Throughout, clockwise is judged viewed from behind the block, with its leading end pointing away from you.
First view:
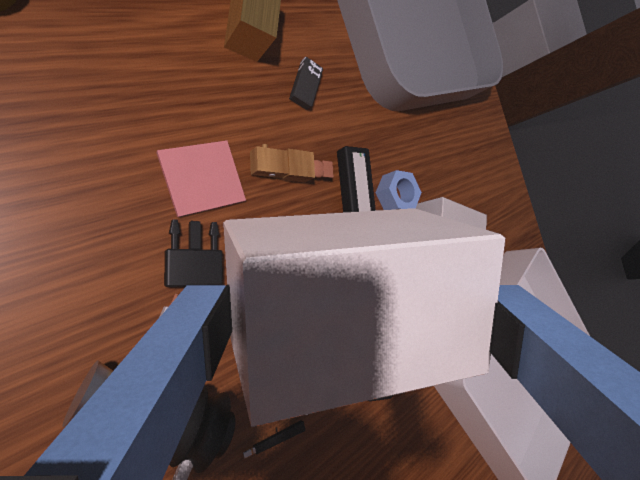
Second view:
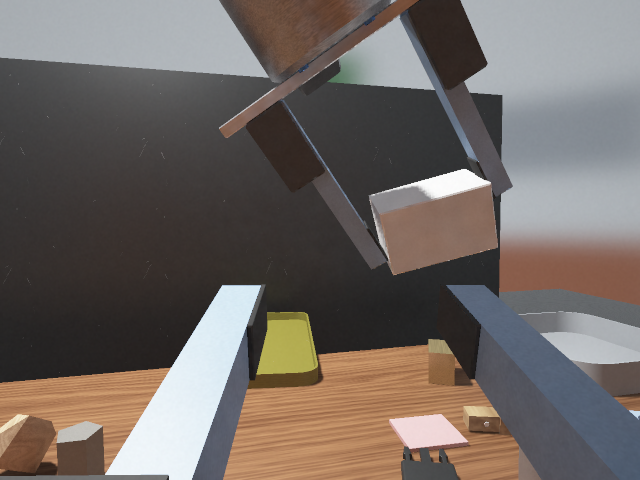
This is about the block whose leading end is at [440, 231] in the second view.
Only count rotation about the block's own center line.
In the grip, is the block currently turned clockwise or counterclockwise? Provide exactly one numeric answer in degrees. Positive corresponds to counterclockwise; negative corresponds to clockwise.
17.7
